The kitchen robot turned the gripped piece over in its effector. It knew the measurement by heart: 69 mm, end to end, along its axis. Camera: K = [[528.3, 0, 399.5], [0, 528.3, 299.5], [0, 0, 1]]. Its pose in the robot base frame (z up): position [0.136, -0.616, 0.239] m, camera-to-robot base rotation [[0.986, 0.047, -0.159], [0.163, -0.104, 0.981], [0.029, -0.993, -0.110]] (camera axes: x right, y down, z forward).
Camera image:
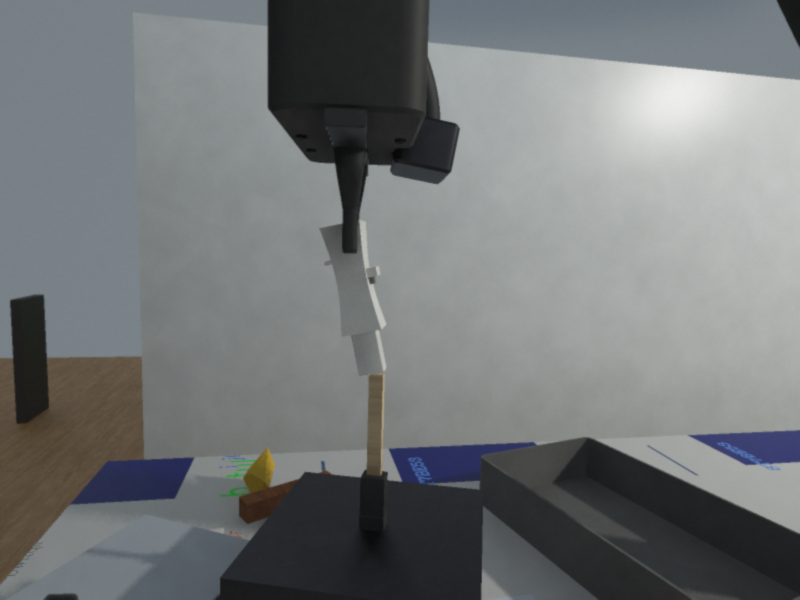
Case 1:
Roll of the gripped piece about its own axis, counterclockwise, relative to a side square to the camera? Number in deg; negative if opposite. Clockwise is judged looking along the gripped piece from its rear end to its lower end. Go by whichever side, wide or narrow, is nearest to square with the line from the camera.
-11

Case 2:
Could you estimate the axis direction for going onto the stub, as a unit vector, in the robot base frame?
[0.00, 0.00, -1.00]

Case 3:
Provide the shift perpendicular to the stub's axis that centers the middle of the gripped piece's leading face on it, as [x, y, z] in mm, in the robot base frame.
[0.6, 6.0, 0.0]

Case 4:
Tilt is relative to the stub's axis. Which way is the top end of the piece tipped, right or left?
It's tipped left.

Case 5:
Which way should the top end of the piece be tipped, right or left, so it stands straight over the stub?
It should be tipped right.

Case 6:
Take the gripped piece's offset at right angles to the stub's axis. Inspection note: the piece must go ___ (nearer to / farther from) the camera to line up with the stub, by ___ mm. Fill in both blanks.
Farther from, 6 mm

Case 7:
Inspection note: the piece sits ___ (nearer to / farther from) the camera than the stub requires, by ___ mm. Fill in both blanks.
Nearer to, 6 mm

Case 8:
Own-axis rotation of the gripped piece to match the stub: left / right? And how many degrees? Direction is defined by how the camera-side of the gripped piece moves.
left, 4°

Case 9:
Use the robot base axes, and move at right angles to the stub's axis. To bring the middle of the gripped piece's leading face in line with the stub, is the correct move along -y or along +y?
+y

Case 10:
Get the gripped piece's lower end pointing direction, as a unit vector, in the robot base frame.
[0.22, 0.00, -0.97]
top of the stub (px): (376, 373)
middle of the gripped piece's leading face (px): (373, 372)
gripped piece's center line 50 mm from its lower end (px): (351, 266)
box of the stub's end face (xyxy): [368, 372, 384, 375]
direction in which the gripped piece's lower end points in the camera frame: [0.19, 0.98, 0.08]
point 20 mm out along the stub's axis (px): (377, 332)
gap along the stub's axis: 2 mm
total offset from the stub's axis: 6 mm
